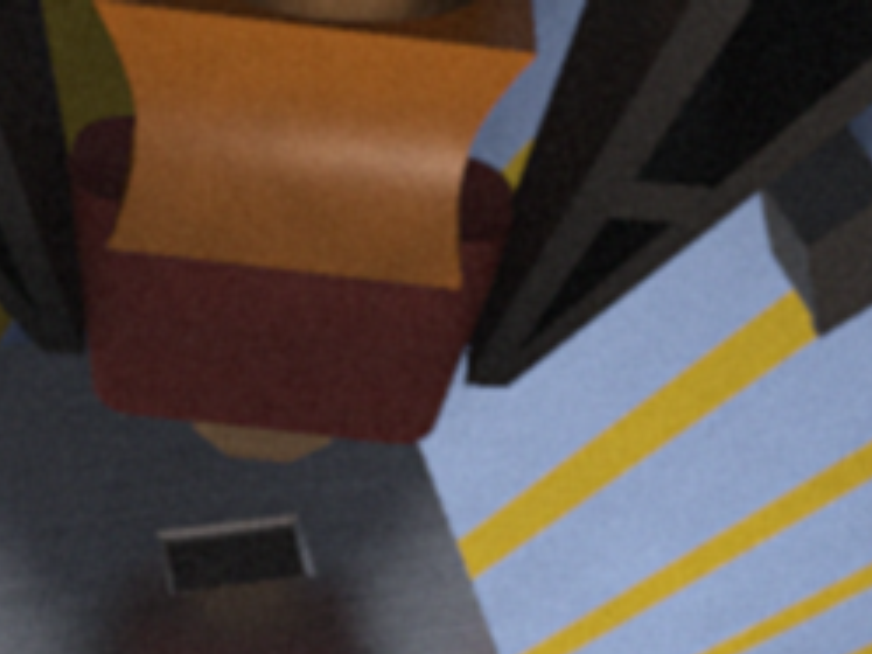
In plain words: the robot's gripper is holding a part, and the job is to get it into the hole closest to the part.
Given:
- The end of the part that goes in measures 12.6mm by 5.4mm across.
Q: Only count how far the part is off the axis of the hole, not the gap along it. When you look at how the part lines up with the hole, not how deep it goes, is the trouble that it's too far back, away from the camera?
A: Yes

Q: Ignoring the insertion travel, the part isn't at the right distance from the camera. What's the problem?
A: It's too far from the camera.

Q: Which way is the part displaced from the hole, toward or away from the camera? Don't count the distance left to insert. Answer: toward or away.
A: away

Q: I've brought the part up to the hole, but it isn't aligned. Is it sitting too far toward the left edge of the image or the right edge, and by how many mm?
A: The right edge, 1.4 mm

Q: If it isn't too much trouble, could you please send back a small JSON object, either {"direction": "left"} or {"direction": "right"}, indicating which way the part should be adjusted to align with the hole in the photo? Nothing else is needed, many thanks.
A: {"direction": "left"}

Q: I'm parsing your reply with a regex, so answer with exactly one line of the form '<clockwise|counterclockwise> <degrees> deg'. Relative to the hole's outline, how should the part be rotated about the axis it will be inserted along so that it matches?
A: counterclockwise 16 deg

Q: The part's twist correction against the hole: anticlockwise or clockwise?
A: The twist correction is anticlockwise.

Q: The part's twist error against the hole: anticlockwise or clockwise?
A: The twist error is clockwise.
